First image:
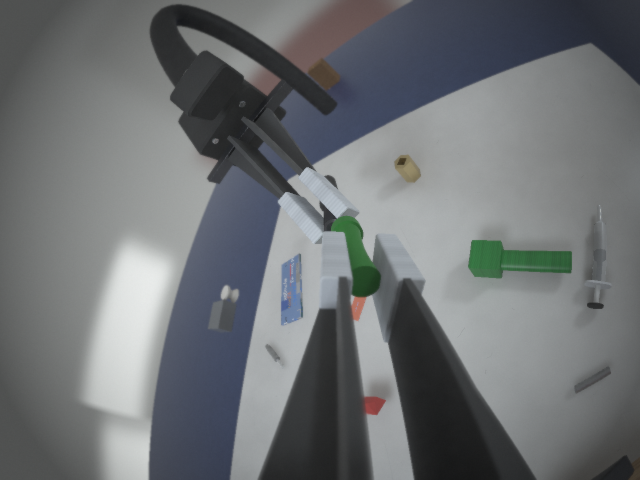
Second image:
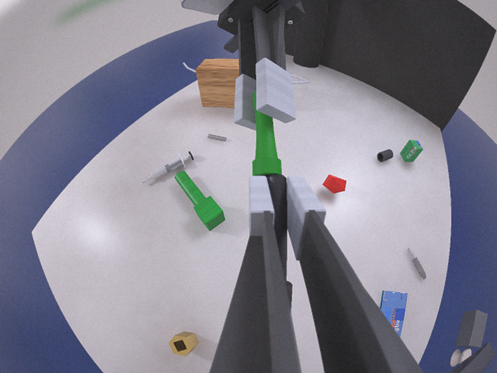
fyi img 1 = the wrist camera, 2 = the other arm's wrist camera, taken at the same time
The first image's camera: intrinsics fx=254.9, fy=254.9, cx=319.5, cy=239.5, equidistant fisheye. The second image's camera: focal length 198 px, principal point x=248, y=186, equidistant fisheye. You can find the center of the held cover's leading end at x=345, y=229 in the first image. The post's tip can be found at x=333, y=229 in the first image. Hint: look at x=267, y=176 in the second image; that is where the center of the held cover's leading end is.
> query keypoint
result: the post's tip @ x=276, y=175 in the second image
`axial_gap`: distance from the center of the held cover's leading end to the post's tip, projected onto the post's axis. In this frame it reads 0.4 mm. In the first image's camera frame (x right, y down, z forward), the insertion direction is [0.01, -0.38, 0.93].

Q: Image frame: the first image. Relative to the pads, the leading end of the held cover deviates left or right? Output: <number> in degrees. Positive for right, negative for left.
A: -3

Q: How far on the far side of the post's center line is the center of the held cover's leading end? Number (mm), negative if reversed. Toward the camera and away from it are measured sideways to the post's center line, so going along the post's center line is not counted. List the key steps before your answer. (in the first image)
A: The first image: leading end at x=345, y=229, post at x=333, y=229
The second image: leading end at x=267, y=176, post at x=276, y=175
Let g be the gap along the axis, d the offset away from the first image's camera, and s the offset to the right in the first image
s ≈ 6.6 mm
In the first image it looks 1.1 mm out along the axis: 0.34 g + 0.94 d - 0.06 s = 1.1
In the second image it looks -0.5 mm out along the axis: 0.98 g - 0.17 d - 0.1 s = -0.5
Solving: g = 0.4 mm, d = 1.4 mm
Answer: 1.4
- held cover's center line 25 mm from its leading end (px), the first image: x=352, y=248
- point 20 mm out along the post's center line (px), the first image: x=335, y=243
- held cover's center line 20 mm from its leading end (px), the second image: x=265, y=143
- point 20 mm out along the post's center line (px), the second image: x=275, y=141
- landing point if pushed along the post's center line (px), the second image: x=267, y=177
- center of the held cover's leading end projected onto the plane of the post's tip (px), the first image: x=345, y=229
